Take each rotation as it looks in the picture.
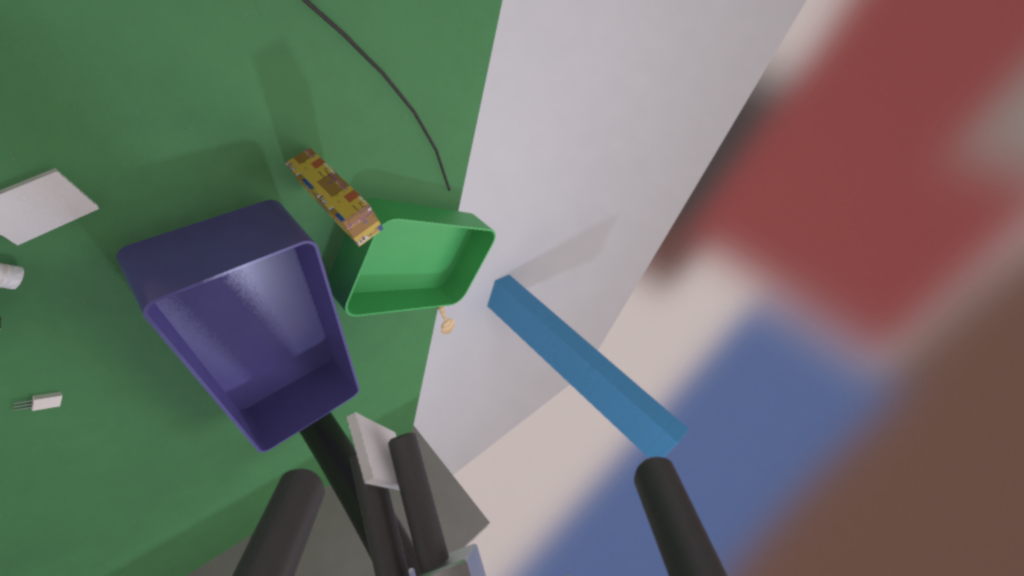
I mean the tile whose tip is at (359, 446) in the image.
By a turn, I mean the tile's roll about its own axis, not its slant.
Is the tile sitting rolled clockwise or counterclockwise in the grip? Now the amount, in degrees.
counterclockwise, 9 degrees
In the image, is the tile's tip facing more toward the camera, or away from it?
toward
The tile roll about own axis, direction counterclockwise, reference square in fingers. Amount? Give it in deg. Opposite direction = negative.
+9
